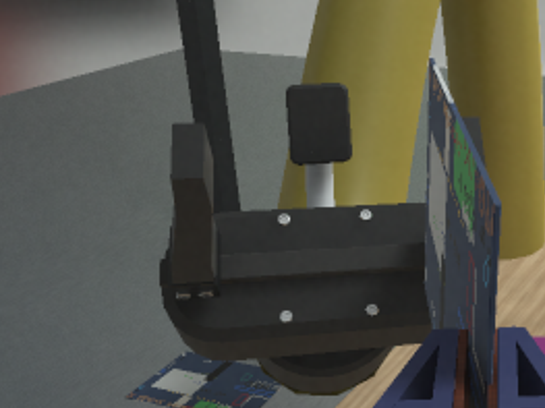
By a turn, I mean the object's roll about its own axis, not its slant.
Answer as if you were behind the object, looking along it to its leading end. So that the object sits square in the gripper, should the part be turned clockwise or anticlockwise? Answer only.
Anticlockwise
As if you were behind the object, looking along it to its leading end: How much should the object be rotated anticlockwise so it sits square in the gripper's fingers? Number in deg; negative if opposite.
4
